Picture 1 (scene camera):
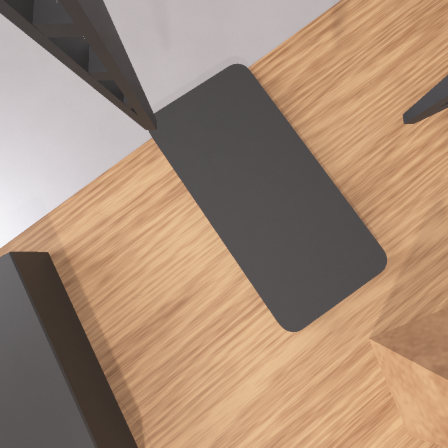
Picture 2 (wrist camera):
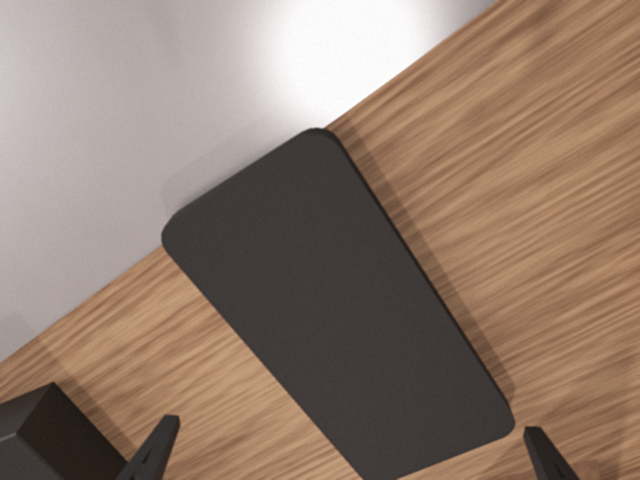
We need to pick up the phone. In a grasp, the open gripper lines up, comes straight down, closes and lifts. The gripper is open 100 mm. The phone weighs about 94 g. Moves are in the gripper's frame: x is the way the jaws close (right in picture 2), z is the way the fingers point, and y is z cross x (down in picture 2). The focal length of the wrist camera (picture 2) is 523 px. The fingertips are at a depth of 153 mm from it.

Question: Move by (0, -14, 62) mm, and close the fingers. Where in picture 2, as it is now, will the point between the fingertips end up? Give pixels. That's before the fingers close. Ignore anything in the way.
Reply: (350, 275)

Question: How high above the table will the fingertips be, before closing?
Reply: 6 mm

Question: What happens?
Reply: A finger hits the phone on the way in.
